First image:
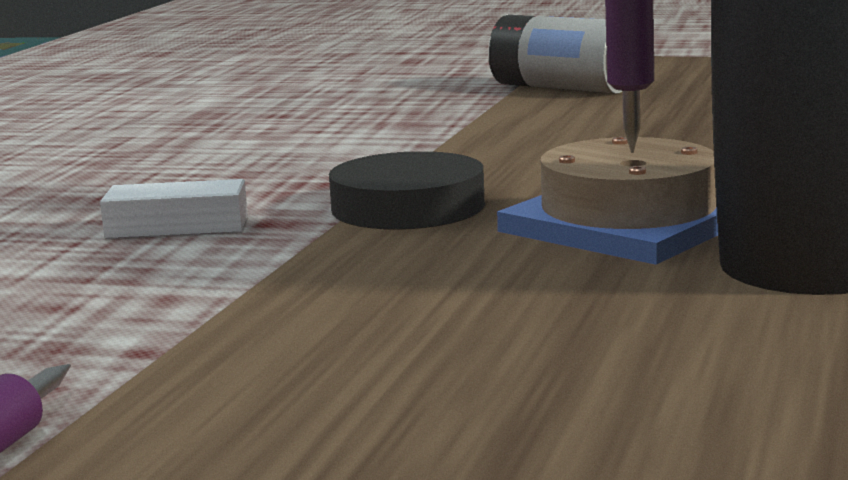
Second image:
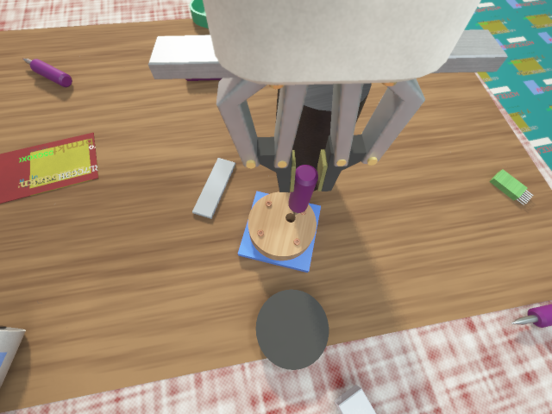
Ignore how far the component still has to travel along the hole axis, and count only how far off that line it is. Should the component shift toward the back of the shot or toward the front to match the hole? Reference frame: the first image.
Toward the back
